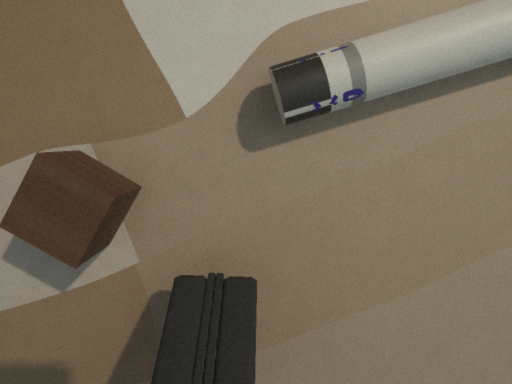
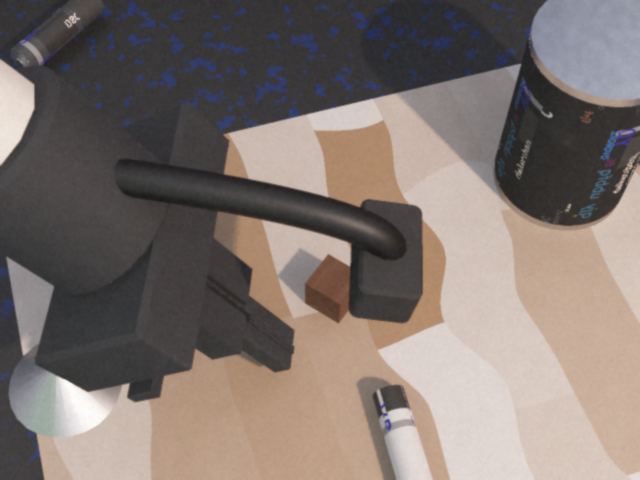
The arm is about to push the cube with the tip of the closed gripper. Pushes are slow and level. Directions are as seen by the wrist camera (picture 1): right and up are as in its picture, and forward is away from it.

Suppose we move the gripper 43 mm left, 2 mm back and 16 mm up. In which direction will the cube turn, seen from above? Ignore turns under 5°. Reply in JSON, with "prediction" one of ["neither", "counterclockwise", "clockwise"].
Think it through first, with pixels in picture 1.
The push goes from [217, 283] to [58, 225].
In picture 1, it goes mostly left.
The center of mass is at [77, 204].
The push's line passes below the center of mass.
Pushing left, below the center of mass, turns it clockwise.
Answer: {"prediction": "clockwise"}

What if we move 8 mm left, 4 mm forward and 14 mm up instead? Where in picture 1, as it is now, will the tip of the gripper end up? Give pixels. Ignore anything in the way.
[190, 229]
